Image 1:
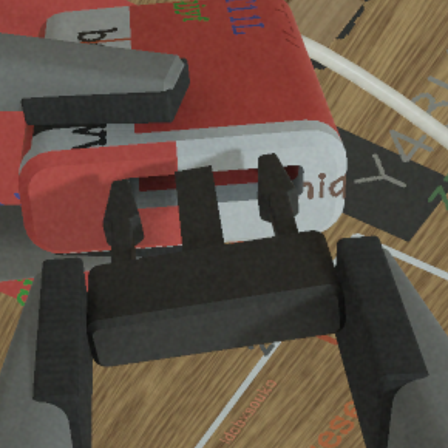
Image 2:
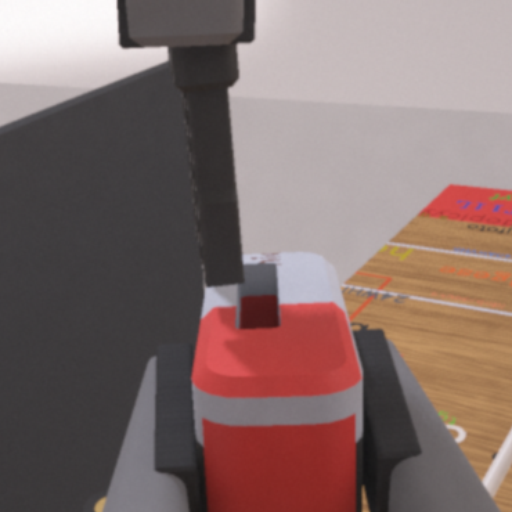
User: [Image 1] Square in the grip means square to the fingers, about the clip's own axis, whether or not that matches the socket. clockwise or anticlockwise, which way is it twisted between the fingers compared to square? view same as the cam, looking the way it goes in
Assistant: anticlockwise

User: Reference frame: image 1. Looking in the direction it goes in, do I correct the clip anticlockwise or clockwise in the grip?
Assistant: clockwise

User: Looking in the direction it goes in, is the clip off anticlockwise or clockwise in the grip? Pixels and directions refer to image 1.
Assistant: anticlockwise

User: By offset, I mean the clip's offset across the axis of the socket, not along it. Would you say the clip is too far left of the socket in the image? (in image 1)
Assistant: Yes

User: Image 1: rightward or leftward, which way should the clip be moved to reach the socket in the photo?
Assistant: rightward

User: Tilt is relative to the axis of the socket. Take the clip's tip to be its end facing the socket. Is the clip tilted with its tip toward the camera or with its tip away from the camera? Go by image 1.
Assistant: It's tilted 2.1° with its tip away from the camera.

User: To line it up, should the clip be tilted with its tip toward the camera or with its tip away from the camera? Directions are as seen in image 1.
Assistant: Tilt it 2.1° with its tip toward the camera.

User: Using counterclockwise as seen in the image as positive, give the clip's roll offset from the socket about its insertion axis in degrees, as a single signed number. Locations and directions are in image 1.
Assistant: 6.3

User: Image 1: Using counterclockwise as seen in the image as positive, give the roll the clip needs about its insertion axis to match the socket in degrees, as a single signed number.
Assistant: -6.3

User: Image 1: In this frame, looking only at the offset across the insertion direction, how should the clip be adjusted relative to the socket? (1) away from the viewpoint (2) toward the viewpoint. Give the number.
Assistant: 1

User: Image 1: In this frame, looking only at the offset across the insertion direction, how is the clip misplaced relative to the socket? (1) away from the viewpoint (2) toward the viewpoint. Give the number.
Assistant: 2

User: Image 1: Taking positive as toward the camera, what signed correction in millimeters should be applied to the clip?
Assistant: -6.4 mm
